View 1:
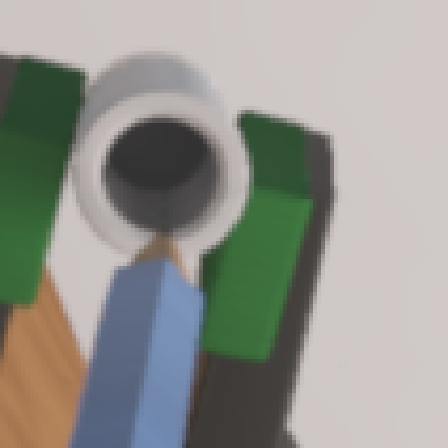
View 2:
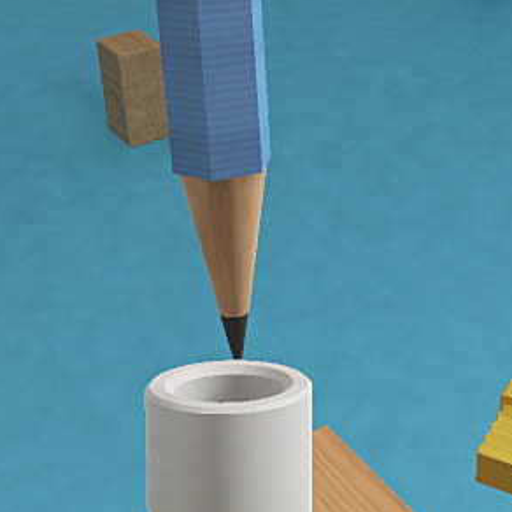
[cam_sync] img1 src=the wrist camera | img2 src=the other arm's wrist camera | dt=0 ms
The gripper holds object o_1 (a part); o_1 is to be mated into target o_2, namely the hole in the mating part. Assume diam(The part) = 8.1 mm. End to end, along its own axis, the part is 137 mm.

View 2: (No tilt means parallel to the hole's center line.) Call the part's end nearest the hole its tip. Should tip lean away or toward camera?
toward
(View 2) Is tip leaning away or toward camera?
away
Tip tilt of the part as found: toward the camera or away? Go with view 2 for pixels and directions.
As found, the tip is tilted 12° away from the camera.
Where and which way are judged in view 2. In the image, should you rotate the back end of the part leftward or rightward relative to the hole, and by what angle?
Rightward, 4°
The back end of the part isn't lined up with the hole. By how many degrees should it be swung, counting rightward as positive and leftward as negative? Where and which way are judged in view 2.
+4°
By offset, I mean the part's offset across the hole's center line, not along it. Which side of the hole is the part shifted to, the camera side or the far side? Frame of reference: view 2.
The camera side, 4.0 mm.
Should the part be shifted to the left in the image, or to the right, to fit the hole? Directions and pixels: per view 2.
It should be shifted to the left.
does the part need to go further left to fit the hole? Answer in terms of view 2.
yes
